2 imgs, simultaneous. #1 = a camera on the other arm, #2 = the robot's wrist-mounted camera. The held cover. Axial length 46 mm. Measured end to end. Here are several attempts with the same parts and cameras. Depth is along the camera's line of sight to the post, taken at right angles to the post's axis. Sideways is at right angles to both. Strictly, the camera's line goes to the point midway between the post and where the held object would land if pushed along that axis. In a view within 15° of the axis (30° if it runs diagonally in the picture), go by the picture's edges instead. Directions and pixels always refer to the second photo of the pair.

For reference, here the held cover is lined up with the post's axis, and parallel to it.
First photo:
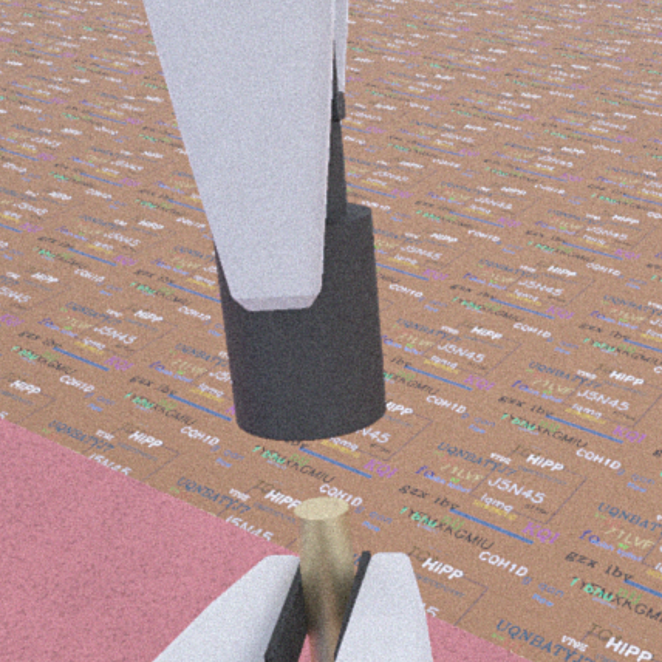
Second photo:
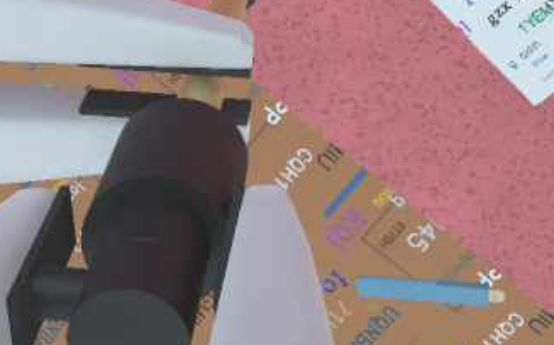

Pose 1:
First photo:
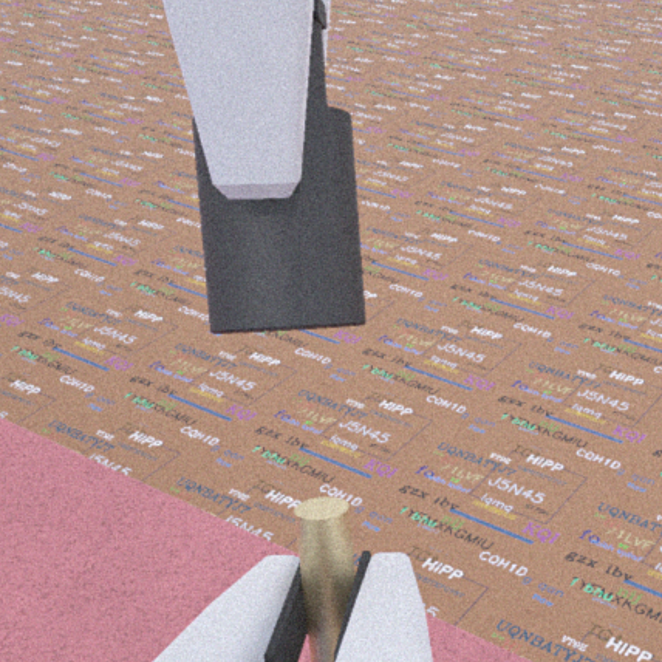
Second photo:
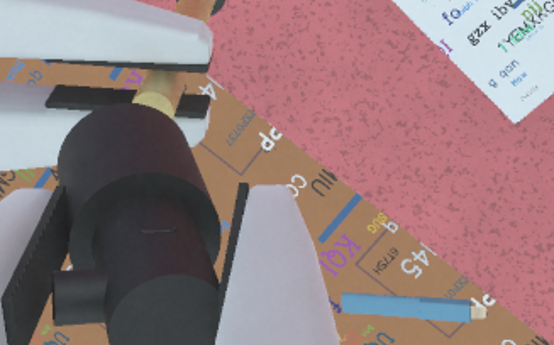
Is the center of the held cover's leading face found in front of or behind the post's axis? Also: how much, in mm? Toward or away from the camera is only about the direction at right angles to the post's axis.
1.5 mm in front
